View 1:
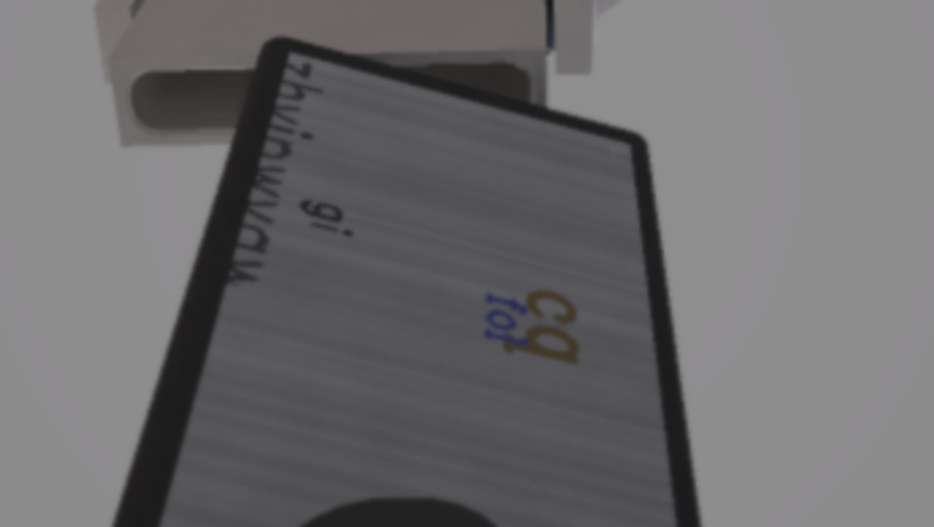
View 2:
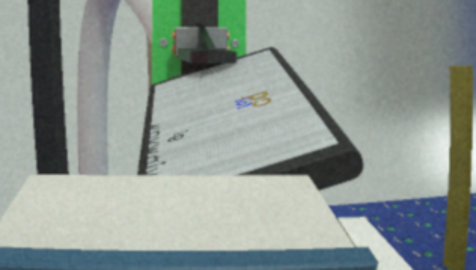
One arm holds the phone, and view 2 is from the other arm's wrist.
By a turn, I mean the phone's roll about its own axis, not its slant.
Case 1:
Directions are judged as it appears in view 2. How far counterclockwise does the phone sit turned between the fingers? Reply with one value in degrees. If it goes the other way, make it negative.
19

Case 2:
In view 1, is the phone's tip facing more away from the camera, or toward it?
Away

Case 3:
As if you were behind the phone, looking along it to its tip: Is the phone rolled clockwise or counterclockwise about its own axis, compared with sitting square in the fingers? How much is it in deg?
19° clockwise
